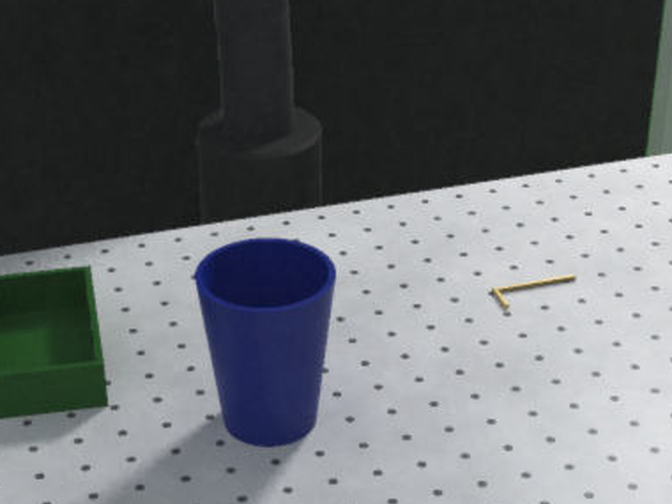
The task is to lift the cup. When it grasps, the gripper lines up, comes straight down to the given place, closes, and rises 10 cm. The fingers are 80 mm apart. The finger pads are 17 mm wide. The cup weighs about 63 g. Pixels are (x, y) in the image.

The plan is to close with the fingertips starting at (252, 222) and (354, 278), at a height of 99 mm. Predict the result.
The fingers miss it, and close on air.
